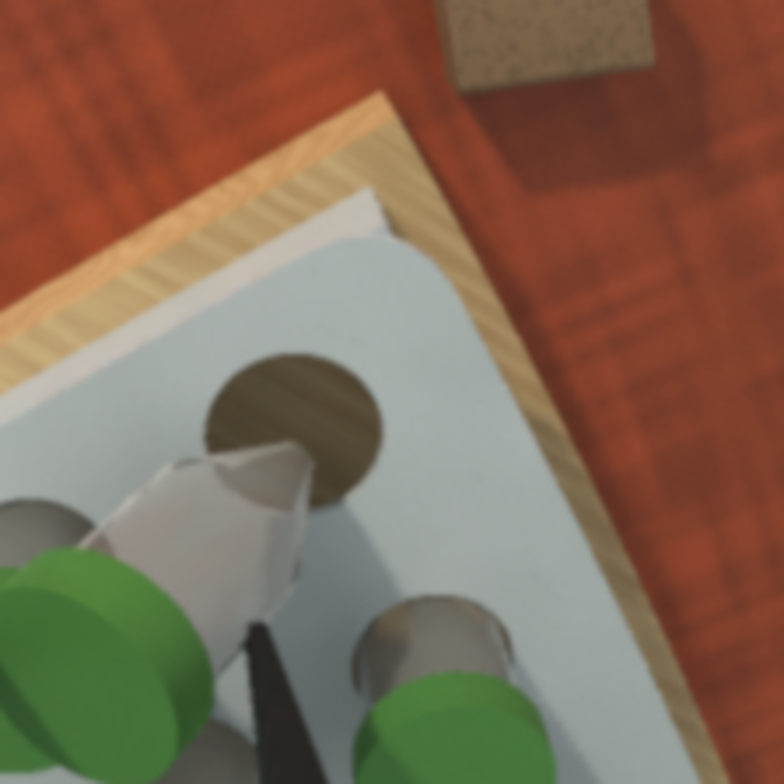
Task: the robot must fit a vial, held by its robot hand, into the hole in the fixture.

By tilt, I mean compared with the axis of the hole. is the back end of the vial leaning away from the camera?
yes
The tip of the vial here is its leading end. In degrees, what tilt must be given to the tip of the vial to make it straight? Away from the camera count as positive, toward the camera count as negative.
+5°
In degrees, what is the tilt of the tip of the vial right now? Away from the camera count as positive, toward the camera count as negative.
-5°
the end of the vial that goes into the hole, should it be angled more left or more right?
left
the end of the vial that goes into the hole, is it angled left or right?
right
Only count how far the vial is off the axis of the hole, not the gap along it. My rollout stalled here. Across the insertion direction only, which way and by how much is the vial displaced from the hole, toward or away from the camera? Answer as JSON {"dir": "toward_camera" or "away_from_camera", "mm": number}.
{"dir": "away_from_camera", "mm": 2.5}
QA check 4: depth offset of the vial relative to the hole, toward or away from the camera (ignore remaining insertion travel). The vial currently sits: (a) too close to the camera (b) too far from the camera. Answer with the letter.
b
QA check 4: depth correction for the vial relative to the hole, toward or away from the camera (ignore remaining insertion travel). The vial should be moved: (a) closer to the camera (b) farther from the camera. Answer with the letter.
a
